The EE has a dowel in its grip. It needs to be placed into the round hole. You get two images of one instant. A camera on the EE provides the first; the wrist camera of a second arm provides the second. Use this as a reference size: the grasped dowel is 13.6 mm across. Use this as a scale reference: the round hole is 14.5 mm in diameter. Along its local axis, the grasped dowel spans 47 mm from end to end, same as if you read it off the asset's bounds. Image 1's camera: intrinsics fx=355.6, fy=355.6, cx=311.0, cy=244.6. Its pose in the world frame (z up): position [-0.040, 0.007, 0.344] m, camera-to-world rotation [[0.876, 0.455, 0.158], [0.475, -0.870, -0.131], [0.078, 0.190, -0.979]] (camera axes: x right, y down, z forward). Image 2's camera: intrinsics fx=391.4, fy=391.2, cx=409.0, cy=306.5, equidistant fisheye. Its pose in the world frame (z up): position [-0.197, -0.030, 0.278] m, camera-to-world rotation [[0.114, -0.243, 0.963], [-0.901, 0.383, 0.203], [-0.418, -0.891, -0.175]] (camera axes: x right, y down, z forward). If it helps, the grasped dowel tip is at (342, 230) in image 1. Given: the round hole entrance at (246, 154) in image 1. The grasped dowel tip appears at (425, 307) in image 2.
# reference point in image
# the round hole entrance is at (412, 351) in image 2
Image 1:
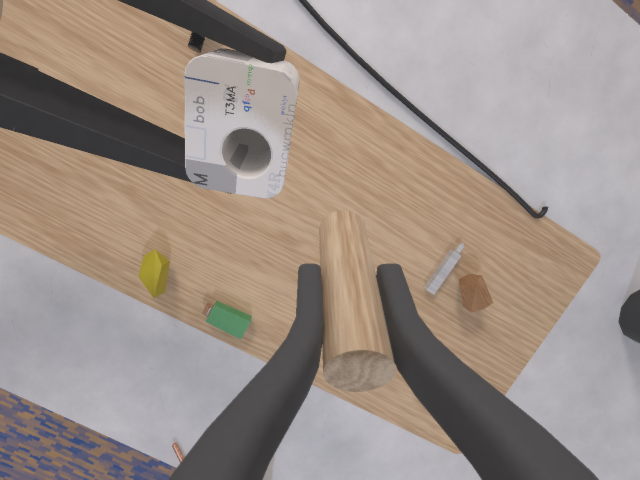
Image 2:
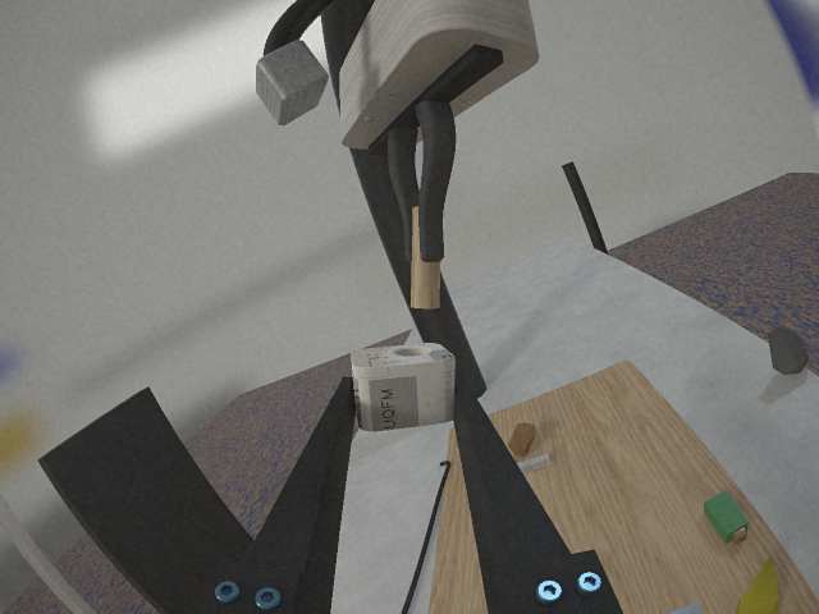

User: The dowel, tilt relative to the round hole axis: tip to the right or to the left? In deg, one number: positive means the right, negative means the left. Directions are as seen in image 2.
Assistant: -4

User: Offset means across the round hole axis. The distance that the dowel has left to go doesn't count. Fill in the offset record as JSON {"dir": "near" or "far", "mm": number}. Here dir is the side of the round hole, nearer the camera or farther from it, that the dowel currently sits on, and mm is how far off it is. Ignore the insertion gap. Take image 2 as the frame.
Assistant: {"dir": "far", "mm": 33.1}

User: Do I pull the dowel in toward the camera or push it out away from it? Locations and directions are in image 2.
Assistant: Pull it in toward the camera, 33.1 mm.

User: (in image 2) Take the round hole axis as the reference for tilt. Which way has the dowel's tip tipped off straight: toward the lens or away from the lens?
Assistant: Toward the lens, by 2°.

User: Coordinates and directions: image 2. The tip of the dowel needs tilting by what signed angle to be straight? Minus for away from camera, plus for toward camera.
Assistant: -2°
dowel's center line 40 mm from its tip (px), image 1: (355, 342)
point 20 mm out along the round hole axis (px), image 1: (233, 180)
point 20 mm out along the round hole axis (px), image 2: (409, 300)
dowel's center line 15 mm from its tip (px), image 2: (425, 275)
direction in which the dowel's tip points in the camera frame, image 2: [-0.02, 0.99, 0.10]
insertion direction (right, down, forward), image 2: [0.05, 0.99, 0.13]
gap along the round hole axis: 12.9 mm
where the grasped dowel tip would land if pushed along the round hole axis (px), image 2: (426, 333)
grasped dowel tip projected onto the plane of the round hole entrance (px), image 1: (339, 209)
